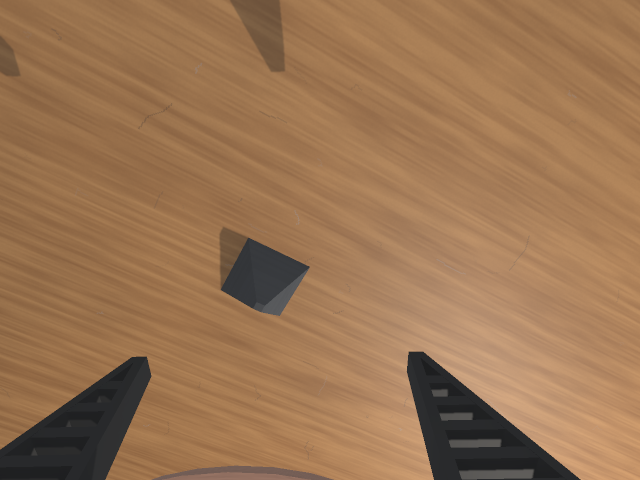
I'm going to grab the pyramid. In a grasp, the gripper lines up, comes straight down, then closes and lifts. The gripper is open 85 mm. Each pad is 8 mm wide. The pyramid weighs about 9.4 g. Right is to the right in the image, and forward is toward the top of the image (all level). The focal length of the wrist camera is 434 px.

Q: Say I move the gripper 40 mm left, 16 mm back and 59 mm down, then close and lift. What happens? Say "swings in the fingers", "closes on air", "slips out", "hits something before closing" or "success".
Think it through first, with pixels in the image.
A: Open fingertips: (112, 304) and (295, 301)
Their height above the table: 16 mm
Way in: clear.
The fingers overlap it by 9 mm from their tips.
They meet a corner or a slope.
That's too steep for friction to hold.
Answer: slips out

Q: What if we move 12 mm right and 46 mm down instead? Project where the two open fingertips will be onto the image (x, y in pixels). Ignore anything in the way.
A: (215, 290) and (415, 286)

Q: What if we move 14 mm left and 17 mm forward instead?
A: (96, 323) and (369, 318)
